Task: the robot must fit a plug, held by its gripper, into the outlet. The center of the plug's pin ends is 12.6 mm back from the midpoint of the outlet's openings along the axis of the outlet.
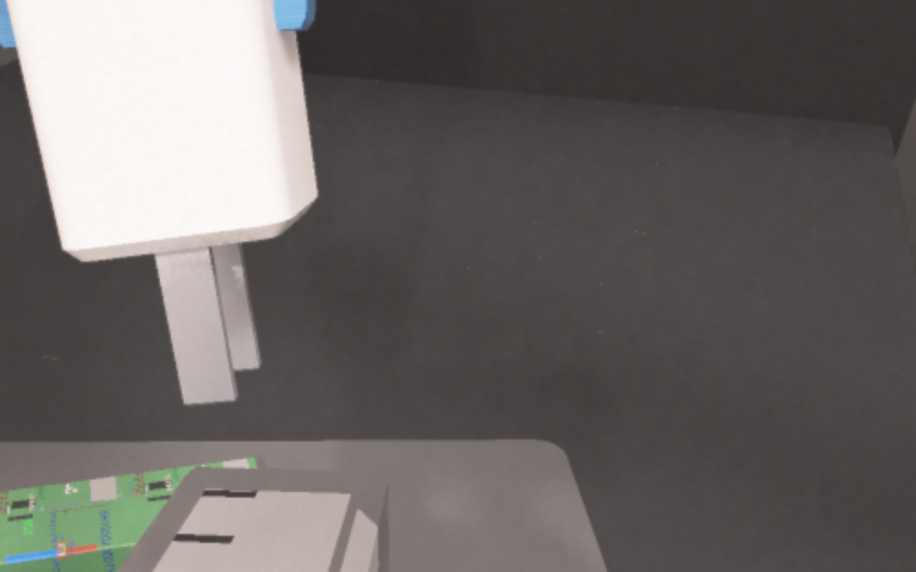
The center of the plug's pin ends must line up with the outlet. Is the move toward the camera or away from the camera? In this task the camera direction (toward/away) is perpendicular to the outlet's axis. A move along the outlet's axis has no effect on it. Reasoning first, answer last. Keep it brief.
Tip at [224, 386], outlet at [217, 515]
Gap along the axis ≈ 12.6 mm
Pushed straight in, it lands at [231, 479]
Its miss has a component of 34.2 px away from the camera
Scale that way ≈ 3.19 px/mm
Offset = 34.2 / 3.19 = 10.7 mm
Answer: Toward
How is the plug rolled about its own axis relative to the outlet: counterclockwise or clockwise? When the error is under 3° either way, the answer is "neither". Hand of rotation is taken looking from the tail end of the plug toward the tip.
neither
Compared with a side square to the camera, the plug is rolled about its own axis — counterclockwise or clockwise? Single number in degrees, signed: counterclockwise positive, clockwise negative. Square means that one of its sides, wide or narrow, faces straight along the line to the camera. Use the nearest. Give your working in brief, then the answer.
Across its tip, its midline runs from [200, 388] to [249, 383]
Square to the camera, that would run from [200, 390] to [249, 381]
So it's rolled about 17° clockwise
Answer: -17
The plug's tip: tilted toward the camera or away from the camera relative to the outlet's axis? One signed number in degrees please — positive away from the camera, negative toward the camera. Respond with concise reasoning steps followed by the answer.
If it were straight, the plug would be seen about 73° from end-on
It's seen about 74° from end-on
Its tail end leans 74 - 73 = 1° away from the camera, so its tip points toward the camera
Answer: -1
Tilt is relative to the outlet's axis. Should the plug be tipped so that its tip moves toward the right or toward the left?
Its tip should move toward the left.
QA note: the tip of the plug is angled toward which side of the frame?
Right
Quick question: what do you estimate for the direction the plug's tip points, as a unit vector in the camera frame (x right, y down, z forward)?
[0.16, 0.93, 0.34]
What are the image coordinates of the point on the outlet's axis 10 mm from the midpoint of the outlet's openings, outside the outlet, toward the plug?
[211, 435]
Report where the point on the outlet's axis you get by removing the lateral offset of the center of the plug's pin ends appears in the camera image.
[209, 414]
